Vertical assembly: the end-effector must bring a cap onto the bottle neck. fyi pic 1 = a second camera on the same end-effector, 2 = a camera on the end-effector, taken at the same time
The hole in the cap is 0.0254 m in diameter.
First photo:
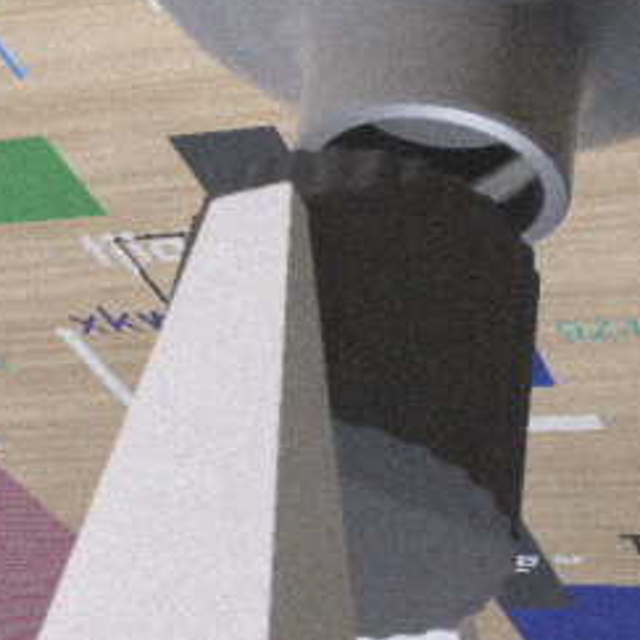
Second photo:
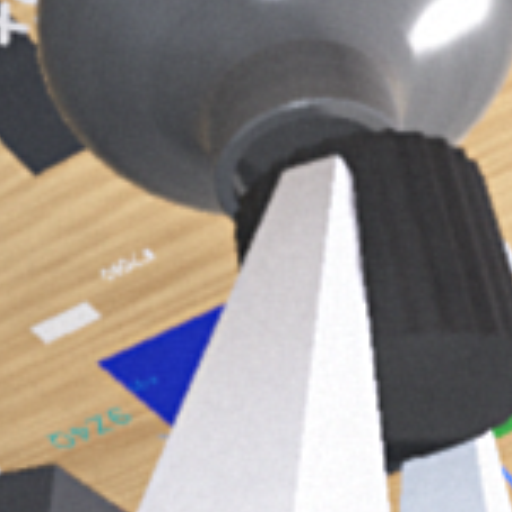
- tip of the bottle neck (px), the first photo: [427, 188]
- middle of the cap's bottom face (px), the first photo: [361, 273]
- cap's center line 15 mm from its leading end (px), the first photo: [335, 419]
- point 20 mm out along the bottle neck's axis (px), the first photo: [397, 396]
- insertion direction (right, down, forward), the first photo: [0.15, -0.82, 0.56]
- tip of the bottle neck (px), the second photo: [314, 179]
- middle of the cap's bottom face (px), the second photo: [360, 212]
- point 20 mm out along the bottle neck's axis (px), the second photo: [339, 300]
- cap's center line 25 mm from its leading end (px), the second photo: [403, 401]
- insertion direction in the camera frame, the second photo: [-0.18, -0.65, 0.73]
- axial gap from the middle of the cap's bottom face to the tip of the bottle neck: 8.5 mm
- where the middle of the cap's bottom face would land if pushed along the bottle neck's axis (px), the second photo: [349, 164]
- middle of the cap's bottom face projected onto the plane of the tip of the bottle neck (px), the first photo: [375, 190]
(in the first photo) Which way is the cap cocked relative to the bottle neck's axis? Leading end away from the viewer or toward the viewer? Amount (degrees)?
away, 9°
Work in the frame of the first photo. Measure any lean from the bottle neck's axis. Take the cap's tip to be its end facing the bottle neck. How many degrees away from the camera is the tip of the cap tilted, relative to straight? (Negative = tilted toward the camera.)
9°
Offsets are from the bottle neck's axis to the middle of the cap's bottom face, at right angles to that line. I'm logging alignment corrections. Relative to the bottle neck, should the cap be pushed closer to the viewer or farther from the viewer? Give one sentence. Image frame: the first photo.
It should be pushed closer to the viewer.
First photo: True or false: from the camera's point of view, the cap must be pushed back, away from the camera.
False
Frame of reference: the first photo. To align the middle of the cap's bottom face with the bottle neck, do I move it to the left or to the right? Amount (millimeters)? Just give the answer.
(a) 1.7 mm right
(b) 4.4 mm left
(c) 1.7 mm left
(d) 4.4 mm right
d
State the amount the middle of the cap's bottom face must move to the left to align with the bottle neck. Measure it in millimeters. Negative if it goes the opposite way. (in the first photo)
-4.4
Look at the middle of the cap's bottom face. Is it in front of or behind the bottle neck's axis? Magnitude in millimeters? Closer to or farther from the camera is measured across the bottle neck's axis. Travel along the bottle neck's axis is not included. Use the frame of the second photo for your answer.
in front, 1.1 mm
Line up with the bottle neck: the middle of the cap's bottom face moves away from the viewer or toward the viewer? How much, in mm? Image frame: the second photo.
away, 1.1 mm
